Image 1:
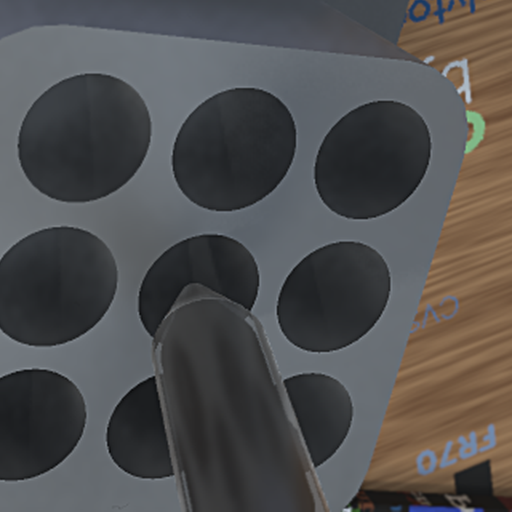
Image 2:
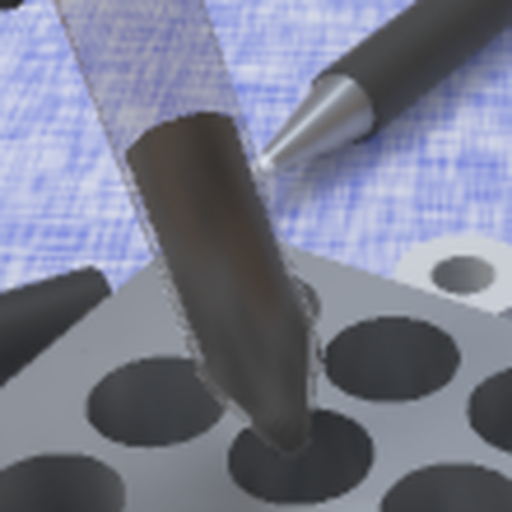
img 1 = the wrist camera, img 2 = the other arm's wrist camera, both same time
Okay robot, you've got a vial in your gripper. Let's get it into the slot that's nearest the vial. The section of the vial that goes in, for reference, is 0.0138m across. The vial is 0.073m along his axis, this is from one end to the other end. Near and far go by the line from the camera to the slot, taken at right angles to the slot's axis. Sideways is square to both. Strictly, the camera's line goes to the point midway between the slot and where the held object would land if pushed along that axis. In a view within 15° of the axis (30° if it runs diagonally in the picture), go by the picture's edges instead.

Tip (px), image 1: (194,295)
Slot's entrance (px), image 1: (199,292)
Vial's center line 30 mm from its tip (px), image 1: (235,445)
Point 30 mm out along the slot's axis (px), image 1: (310,436)
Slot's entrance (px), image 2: (301,455)
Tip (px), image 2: (293,448)
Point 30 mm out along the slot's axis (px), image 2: (285,239)
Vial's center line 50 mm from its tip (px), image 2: (150,58)
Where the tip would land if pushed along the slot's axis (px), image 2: (293,452)
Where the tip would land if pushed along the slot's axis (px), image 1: (192,292)

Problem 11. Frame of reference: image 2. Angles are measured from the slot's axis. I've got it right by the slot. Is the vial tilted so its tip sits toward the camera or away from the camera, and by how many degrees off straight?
Tip toward the camera, 6°

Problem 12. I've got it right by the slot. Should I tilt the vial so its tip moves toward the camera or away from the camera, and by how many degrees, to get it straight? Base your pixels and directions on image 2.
Tip away from the camera, 6°

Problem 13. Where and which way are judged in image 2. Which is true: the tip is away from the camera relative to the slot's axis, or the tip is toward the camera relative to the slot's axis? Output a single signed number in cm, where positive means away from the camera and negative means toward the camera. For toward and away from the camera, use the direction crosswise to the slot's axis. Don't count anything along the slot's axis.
+0.05

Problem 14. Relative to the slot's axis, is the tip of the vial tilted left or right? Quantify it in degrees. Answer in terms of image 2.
Right, 13°

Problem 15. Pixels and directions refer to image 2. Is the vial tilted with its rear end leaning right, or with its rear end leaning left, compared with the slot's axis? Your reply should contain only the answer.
Left

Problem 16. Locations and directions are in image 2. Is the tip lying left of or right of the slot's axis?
Left

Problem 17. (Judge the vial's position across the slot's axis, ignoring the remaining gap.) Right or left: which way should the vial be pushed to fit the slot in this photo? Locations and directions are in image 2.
It should be pushed to the right.
